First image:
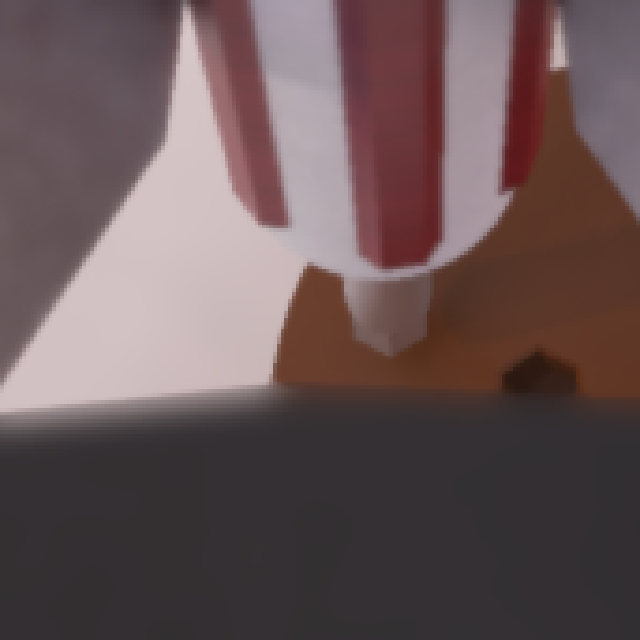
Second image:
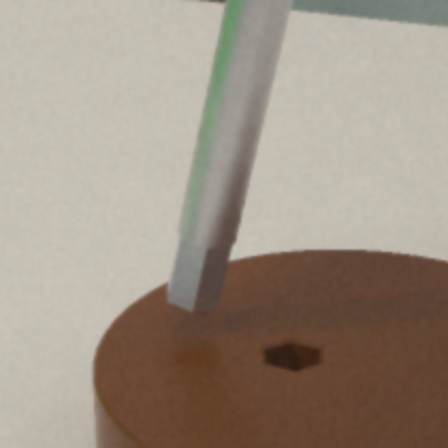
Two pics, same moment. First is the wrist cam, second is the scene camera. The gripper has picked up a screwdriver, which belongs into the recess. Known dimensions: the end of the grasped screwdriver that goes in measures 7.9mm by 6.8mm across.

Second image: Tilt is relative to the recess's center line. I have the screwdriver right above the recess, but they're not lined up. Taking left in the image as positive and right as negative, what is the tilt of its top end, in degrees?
-12°
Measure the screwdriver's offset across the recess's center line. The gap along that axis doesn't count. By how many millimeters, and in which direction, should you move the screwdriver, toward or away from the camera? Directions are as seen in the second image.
6.9 mm toward the camera
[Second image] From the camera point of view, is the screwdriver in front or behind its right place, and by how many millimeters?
Behind, 6.9 mm
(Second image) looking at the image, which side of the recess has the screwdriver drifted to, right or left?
left
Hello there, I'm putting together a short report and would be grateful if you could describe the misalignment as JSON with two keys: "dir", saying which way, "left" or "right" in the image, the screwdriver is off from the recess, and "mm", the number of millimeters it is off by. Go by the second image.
{"dir": "left", "mm": 13.4}
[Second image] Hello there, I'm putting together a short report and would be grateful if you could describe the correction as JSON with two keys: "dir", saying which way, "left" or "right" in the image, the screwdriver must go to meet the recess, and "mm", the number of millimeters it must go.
{"dir": "right", "mm": 13.4}
